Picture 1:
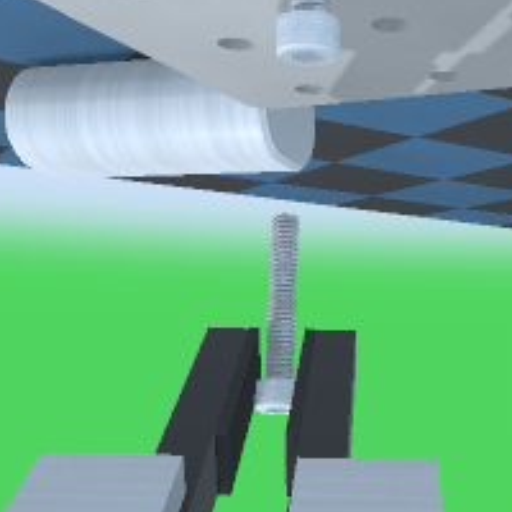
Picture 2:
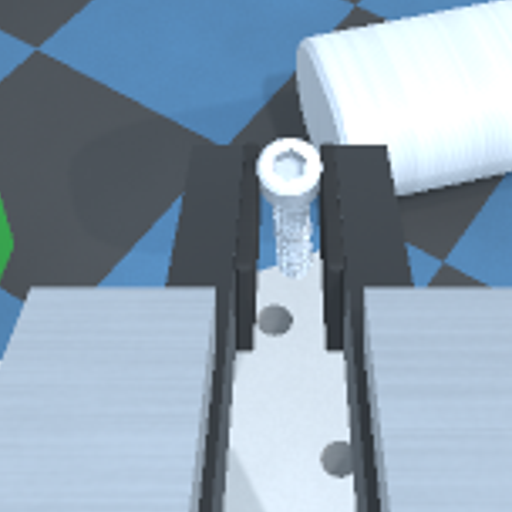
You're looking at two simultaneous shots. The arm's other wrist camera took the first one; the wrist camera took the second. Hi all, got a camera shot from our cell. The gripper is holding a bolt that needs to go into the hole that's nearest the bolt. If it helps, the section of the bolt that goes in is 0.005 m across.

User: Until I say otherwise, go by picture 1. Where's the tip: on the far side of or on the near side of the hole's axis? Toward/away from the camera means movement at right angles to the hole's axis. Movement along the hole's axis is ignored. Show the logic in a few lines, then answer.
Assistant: Picture 1: tip at (285, 217), hole at (310, 89)
Picture 2: tip at (294, 263), hole at (274, 320)
Let g be the gap along the axis, d the offset away from picture 1's camera, and s the offset to the right in picture 1
s ≈ -3.8 mm
In picture 1 it looks 22.7 mm out along the axis: 0.96 g + 0.28 d = 22.7
In picture 2 it looks 8.2 mm out along the axis: 0.53 g + 0.84 d + 0.1 s = 8.2
Solving: g = 25.3 mm, d = -5.8 mm
Answer: near side
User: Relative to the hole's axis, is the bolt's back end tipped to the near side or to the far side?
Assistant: near side
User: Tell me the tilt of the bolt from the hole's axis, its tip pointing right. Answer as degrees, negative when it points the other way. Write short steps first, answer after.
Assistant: Tip at (285, 217)
30 mm back along its center line: (279, 385)
If it were straight, that would be at (279, 389)
The difference has a component of 0.0 px right
At about 5.95 px/mm, that's 0.0 / 5.95 = 0.0 mm
Its back end leans asin(0.0 / 30) = 0° that way
Answer: 0
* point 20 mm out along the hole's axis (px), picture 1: (307, 194)
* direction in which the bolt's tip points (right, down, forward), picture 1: [-0.01, -0.93, 0.38]
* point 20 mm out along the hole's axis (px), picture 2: (273, 250)
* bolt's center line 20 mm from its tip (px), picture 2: (291, 210)
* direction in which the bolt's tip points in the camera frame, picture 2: [0.02, 0.44, 0.90]
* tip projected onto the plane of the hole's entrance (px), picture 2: (294, 352)
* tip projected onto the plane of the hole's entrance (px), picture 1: (290, 79)
